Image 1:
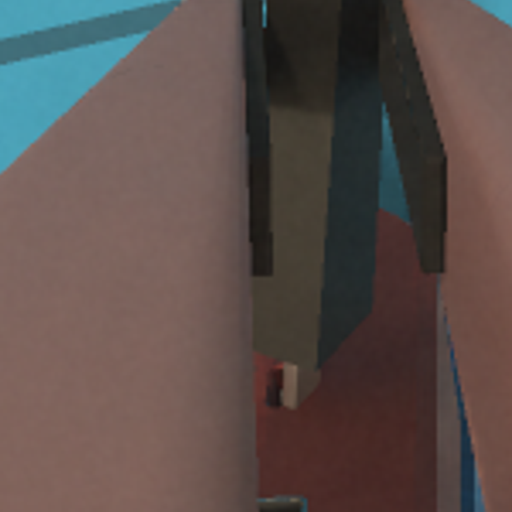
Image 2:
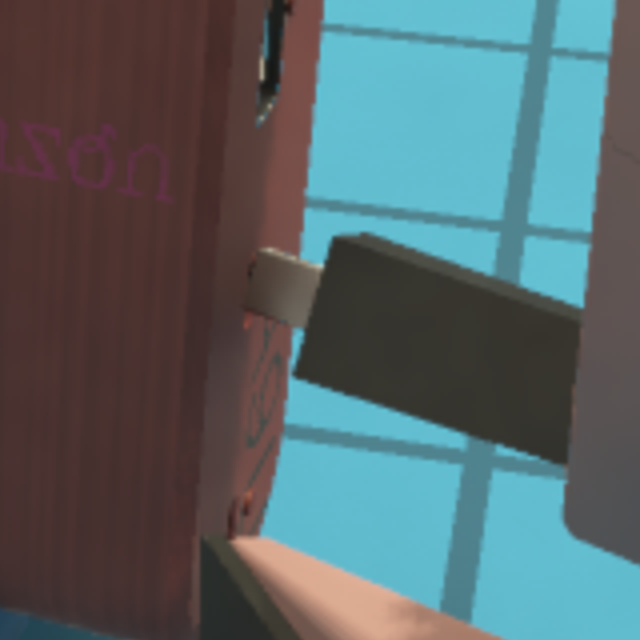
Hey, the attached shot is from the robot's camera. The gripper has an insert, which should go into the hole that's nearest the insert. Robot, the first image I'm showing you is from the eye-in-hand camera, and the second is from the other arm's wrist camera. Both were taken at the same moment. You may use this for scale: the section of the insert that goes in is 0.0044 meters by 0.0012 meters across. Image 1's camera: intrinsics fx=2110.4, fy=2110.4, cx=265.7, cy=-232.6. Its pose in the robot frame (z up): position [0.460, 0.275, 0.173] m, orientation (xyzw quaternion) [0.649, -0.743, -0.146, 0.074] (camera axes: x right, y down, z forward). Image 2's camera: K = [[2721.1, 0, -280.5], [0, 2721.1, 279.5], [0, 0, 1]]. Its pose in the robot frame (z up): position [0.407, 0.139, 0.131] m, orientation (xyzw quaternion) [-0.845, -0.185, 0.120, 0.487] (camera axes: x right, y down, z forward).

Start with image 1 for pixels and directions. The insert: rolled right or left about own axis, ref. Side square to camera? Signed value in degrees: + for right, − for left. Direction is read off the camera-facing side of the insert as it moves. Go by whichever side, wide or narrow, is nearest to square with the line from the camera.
-23.9
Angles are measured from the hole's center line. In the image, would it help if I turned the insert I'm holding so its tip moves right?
Yes
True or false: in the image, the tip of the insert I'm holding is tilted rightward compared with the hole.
False
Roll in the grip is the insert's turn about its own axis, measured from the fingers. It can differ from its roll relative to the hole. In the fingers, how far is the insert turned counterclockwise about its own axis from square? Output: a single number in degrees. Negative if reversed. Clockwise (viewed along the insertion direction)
-28.3
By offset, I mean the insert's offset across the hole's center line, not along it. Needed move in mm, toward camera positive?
-2 mm
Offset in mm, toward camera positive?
2 mm
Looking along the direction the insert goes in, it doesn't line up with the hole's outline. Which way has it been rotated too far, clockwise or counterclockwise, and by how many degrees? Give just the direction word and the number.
clockwise 22.5
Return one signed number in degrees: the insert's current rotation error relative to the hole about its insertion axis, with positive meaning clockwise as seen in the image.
22.5
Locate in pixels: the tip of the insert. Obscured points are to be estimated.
(300, 393)
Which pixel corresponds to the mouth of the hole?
(282, 384)
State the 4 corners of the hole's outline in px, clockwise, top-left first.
(272, 366), (297, 364), (292, 403), (267, 405)
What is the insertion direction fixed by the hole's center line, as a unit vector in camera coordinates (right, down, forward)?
[0.15, 0.94, 0.30]
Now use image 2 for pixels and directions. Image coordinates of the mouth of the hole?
(251, 290)
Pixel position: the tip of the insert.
(253, 278)
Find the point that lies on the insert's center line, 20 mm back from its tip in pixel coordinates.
(538, 375)
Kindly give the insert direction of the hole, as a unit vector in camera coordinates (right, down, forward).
[-0.90, -0.20, 0.38]
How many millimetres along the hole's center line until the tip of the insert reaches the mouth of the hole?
0 mm
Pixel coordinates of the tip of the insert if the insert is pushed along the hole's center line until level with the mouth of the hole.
(247, 276)
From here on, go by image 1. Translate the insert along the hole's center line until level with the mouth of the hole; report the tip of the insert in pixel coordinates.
(301, 398)
